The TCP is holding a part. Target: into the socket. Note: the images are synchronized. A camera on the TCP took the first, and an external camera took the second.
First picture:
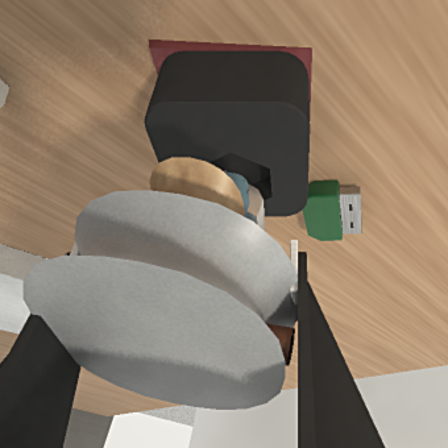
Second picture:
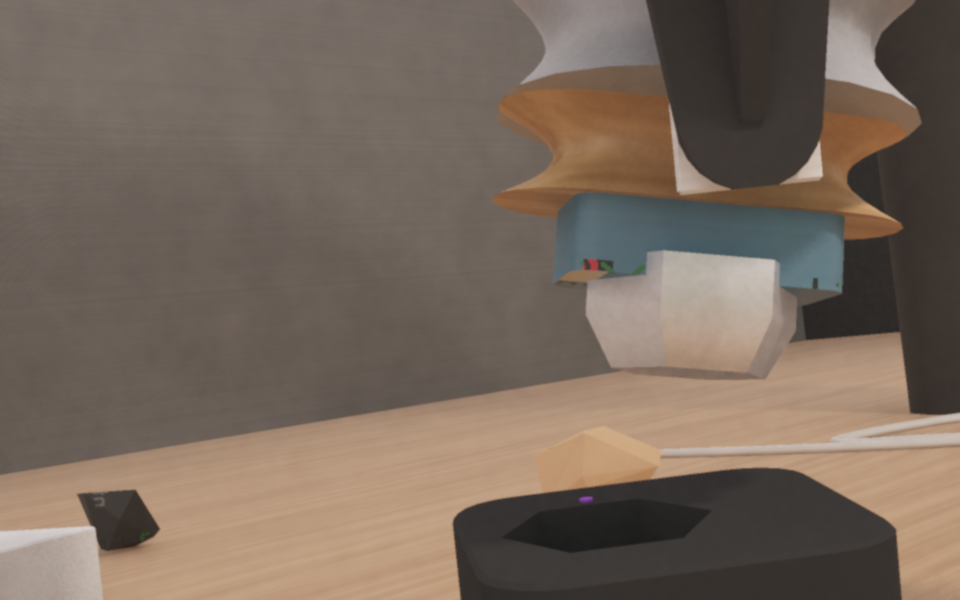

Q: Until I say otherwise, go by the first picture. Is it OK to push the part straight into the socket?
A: No. Tilt the part's rear end 12° right and 9° away from the camera, pivoting on its tip. Move the part 1.5 mm right and 13.2 mm away from the camera. Then guide it straight in.
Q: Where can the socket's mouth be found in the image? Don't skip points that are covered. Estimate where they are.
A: [236, 183]
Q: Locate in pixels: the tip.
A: [229, 200]
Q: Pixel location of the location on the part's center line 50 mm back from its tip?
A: [167, 330]
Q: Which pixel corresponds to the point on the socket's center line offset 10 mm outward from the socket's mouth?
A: [233, 203]
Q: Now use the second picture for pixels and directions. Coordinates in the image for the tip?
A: [688, 373]
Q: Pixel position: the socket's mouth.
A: [607, 523]
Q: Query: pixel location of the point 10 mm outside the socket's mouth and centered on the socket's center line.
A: [600, 453]
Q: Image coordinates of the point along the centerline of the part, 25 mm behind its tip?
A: [698, 196]
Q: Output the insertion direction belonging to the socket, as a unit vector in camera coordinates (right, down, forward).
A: [0.10, 0.99, 0.08]
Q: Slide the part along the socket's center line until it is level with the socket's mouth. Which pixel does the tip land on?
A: [701, 513]
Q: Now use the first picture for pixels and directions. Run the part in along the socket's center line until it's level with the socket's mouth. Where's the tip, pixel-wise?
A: [234, 156]
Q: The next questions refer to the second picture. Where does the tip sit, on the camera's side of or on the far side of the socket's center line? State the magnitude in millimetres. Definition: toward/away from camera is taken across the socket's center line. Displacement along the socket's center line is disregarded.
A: Far side, 1.5 mm
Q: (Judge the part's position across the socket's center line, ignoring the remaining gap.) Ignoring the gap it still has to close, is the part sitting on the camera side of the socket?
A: No
